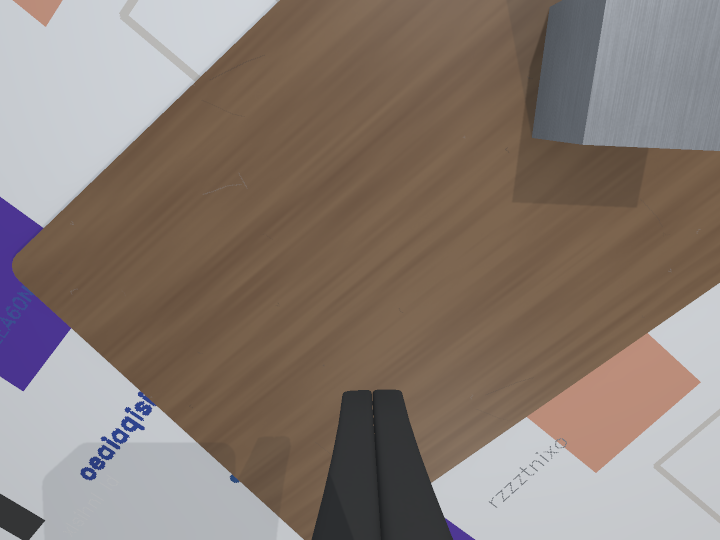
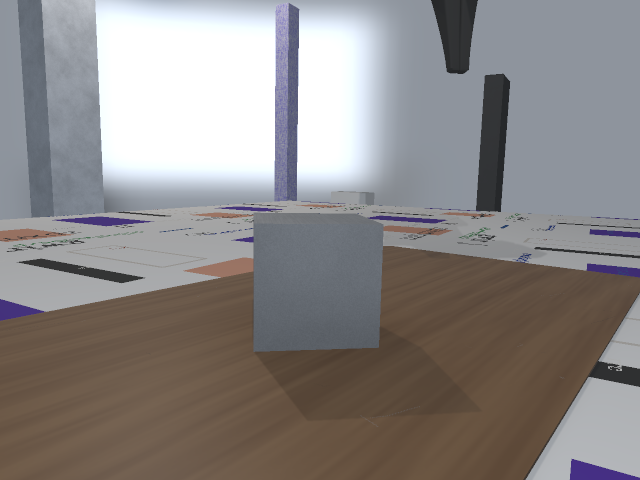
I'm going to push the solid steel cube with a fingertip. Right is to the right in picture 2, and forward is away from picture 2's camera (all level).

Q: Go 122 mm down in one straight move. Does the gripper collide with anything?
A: No
